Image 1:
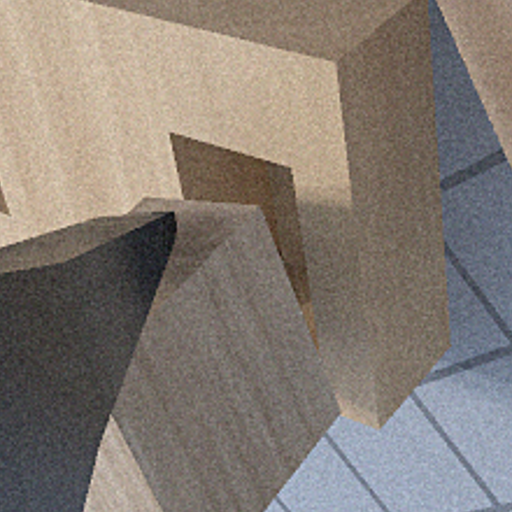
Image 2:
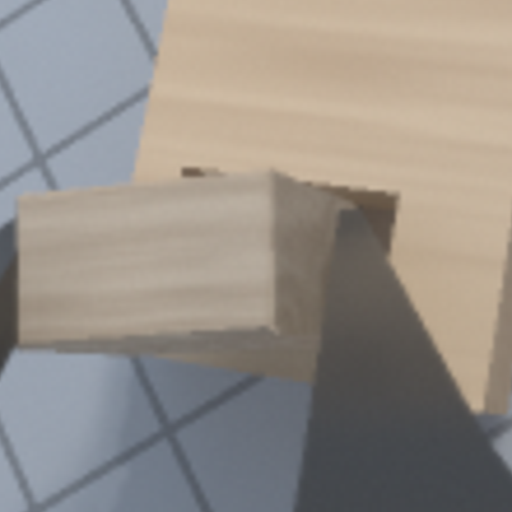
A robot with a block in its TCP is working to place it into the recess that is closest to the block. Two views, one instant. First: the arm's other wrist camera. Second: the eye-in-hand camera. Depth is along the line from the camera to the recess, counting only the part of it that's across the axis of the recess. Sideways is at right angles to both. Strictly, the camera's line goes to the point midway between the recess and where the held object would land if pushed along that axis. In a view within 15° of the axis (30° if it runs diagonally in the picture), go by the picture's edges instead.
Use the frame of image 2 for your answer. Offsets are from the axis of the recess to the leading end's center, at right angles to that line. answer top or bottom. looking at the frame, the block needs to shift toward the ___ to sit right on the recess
top
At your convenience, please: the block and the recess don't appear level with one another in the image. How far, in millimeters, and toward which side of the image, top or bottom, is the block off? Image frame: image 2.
Toward the bottom, 5.5 mm
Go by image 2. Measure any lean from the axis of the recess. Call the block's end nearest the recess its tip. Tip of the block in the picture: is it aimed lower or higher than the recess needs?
higher
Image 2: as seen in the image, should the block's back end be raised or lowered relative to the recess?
it should be raised.
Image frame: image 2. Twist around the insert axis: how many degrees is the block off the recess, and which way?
12°, counterclockwise
